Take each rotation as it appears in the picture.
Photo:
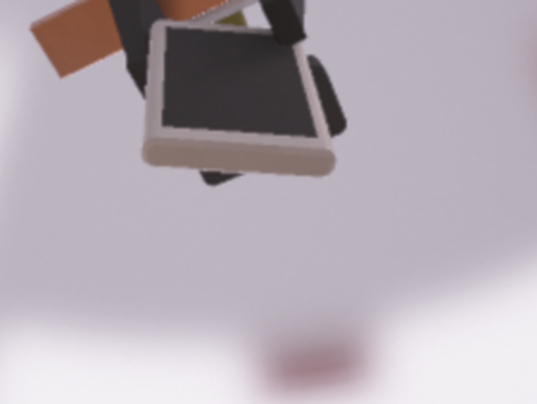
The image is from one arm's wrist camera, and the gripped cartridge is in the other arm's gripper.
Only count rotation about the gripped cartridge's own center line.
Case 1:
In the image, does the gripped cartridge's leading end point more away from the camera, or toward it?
toward

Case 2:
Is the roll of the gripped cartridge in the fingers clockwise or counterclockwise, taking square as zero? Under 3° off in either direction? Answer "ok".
clockwise

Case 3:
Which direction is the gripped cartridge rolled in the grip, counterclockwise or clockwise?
clockwise
